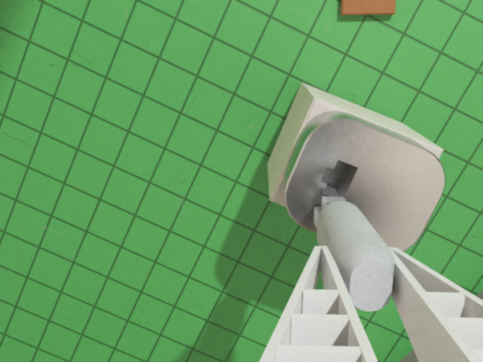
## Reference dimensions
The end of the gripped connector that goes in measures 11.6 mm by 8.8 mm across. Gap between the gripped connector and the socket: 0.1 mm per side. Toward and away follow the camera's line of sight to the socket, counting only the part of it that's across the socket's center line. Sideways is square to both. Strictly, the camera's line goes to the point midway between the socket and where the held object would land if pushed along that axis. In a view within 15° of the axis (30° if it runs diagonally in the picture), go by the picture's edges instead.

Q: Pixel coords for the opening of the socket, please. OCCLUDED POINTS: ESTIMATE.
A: (340, 180)

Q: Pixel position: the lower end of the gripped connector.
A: (331, 214)

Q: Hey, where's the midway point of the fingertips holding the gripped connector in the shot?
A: (354, 257)

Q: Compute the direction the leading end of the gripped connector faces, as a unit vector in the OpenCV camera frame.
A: [0.02, -0.21, 0.98]

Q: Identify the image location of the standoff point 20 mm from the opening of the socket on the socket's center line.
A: (350, 200)

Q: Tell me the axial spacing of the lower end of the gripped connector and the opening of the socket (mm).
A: 4.9

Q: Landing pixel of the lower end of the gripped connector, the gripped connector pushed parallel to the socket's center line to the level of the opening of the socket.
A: (329, 209)

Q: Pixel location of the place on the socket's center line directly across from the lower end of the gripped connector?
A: (342, 185)

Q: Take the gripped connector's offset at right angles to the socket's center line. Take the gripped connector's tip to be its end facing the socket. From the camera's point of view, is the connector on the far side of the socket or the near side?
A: The far side

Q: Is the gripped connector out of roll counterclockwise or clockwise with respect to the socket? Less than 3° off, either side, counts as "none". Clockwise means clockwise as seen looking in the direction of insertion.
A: Counterclockwise

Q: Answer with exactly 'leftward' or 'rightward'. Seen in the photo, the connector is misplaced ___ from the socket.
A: leftward

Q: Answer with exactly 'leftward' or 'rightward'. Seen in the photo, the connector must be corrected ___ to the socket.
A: rightward

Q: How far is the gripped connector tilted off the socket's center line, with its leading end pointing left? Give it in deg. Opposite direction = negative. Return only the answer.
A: 2

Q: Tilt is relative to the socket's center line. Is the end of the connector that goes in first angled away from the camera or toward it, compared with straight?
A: away
